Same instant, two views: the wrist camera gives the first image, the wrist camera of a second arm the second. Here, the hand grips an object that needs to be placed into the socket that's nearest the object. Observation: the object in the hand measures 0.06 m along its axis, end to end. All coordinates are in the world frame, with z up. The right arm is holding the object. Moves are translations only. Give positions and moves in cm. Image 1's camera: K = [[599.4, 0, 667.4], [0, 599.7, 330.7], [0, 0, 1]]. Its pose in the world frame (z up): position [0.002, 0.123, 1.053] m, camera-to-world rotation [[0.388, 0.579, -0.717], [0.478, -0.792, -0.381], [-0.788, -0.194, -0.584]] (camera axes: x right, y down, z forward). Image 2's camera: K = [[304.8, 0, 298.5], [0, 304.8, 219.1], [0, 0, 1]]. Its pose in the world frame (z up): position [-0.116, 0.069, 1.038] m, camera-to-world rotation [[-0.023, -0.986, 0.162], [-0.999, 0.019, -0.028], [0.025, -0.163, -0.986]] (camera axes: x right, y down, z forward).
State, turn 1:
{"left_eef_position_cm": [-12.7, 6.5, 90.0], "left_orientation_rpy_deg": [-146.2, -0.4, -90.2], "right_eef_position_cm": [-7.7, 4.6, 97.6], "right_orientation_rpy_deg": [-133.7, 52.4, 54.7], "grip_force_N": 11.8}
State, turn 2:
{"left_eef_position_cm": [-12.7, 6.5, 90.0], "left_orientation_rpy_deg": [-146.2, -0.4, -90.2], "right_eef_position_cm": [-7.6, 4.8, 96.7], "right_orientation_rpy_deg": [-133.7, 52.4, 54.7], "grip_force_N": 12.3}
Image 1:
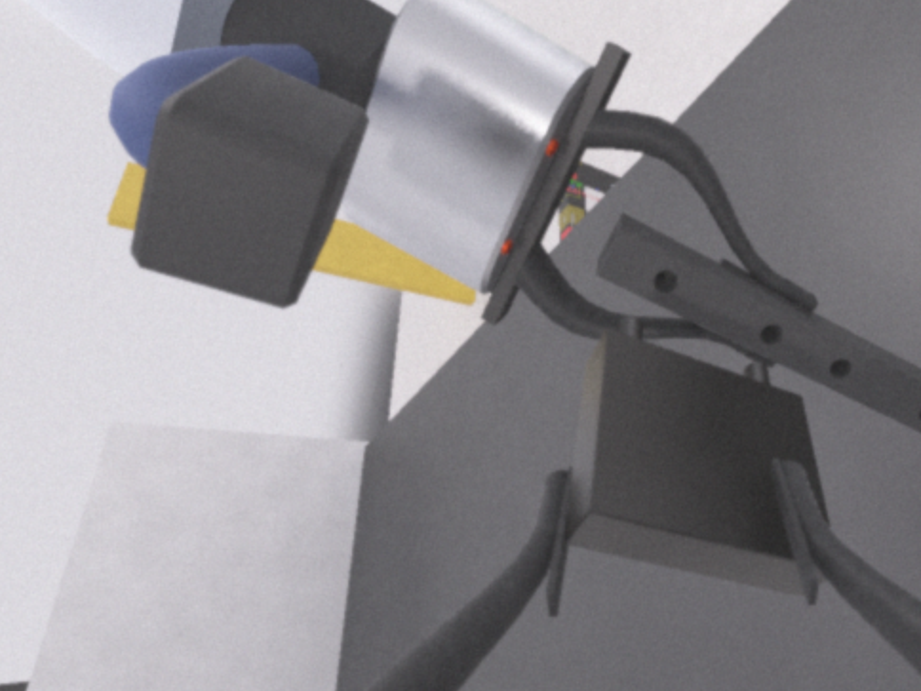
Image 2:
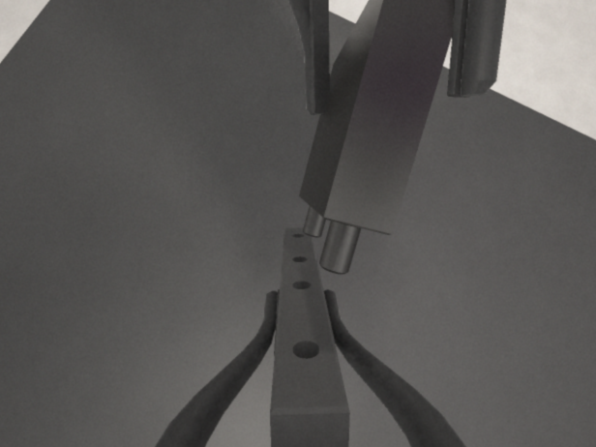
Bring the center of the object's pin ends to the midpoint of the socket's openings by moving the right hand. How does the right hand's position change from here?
[-2.0, 0.5, -1.8]

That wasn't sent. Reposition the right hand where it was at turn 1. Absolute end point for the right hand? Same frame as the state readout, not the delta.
[-7.7, 4.6, 97.6]
